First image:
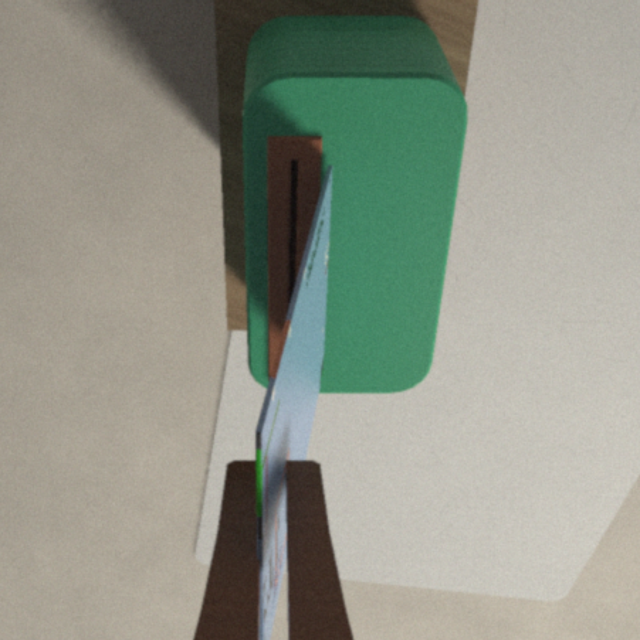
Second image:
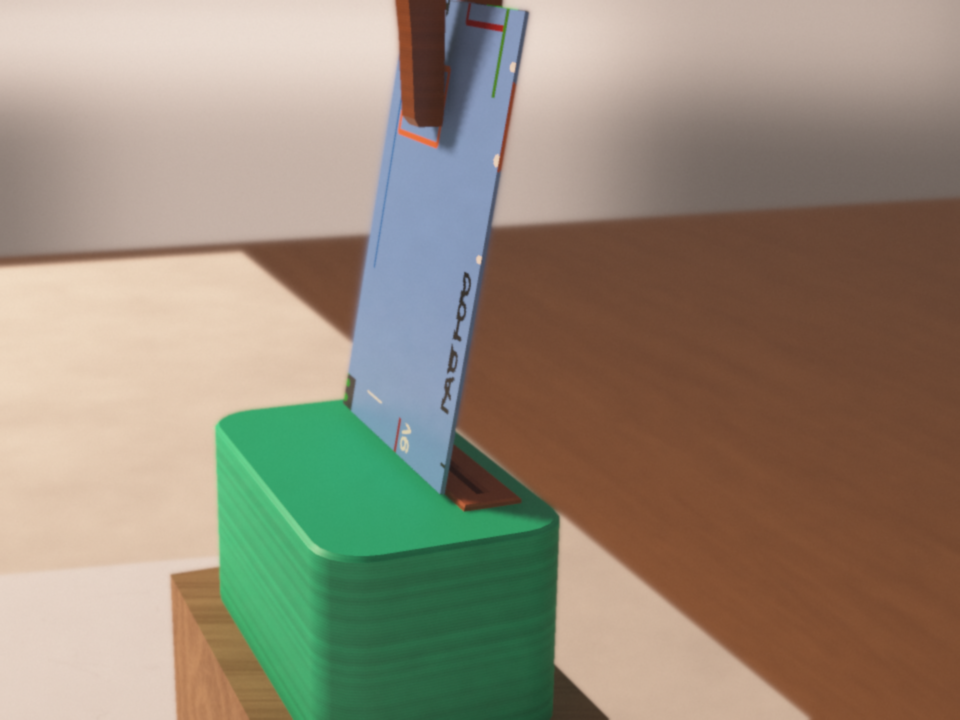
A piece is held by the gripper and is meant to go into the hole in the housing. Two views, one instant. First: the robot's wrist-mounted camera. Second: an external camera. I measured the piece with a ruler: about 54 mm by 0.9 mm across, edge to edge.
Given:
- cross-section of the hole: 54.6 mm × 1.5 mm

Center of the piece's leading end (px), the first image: (325, 275)
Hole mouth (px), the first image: (292, 272)
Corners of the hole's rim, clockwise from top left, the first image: (290, 164), (298, 164), (294, 364), (288, 364)
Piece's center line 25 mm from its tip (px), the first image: (311, 337)
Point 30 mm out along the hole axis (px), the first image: (295, 350)
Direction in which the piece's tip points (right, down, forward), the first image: [0.16, -0.61, 0.78]
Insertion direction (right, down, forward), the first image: [0.00, -0.63, 0.78]
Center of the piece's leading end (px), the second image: (389, 445)
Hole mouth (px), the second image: (426, 444)
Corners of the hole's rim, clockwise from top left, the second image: (376, 405), (383, 404), (484, 489), (476, 491)
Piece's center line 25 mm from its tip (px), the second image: (409, 322)
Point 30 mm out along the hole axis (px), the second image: (427, 297)
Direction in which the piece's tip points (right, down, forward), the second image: [-0.17, 0.96, 0.22]
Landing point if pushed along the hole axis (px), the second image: (389, 448)
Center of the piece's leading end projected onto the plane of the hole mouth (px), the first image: (325, 274)
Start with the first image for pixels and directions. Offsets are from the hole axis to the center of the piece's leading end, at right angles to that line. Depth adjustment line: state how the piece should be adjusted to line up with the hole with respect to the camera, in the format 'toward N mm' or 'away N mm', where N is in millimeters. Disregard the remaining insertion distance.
toward 1.1 mm
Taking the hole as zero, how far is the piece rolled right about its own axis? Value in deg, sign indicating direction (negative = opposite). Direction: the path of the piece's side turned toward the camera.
0
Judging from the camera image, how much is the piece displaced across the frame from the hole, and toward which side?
7.5 mm toward the right
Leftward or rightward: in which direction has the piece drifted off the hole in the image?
Rightward
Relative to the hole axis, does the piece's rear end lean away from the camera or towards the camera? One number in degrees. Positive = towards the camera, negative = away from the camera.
1
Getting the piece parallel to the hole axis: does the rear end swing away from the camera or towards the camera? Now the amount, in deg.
1° away
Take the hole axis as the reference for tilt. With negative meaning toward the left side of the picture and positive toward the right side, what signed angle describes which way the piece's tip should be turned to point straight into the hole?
-9°
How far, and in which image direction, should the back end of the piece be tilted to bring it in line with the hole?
9° to the right
